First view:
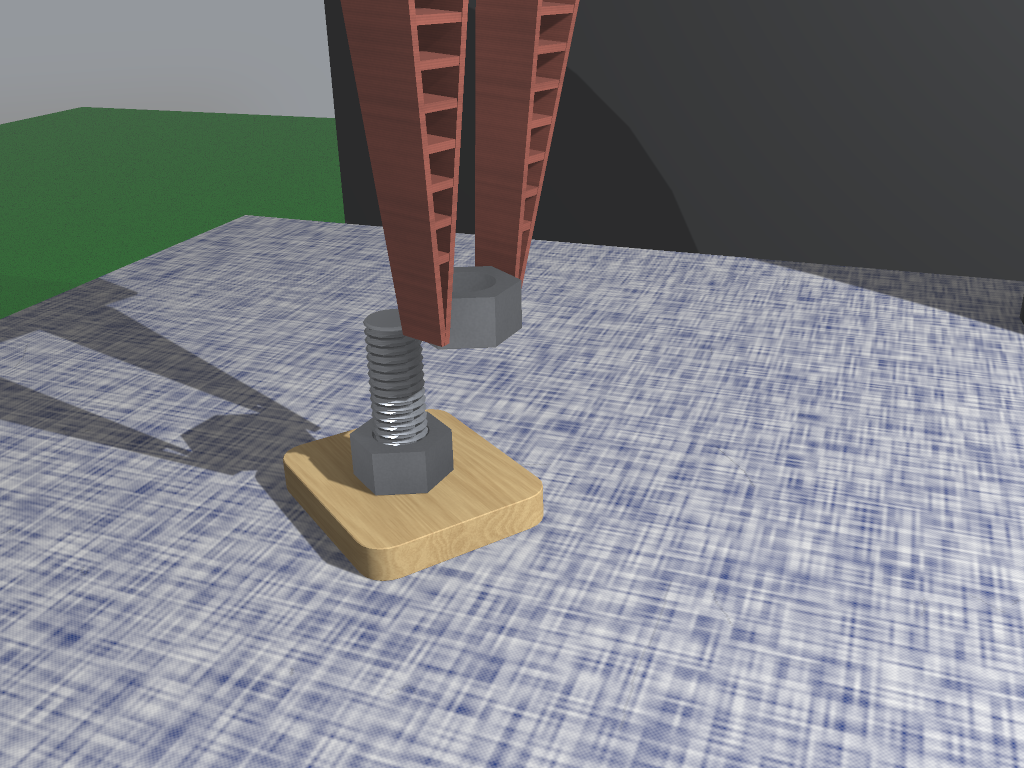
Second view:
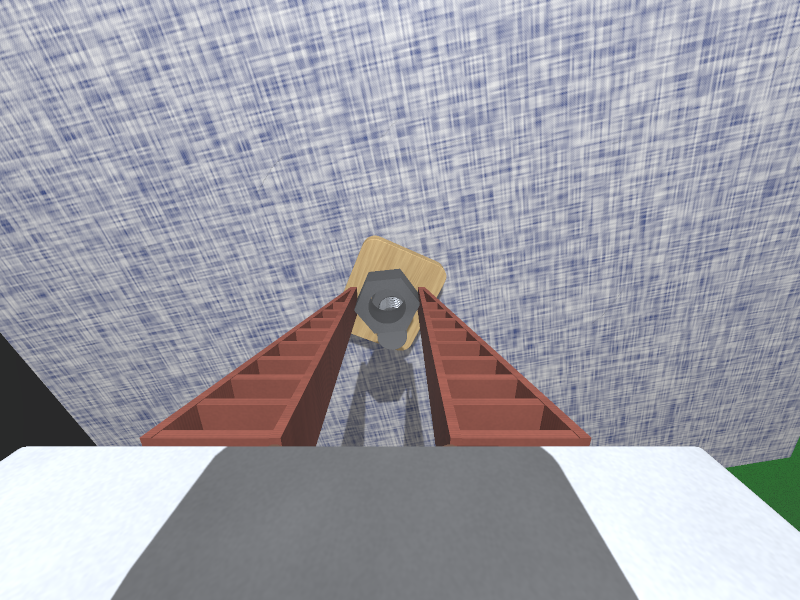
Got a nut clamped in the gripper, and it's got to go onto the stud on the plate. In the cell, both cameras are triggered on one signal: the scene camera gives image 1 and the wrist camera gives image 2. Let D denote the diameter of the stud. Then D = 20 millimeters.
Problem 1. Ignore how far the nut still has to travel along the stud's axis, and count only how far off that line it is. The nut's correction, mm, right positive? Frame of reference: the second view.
3 mm
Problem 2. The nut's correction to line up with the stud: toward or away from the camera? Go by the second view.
Away
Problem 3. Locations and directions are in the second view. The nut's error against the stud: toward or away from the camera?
Toward
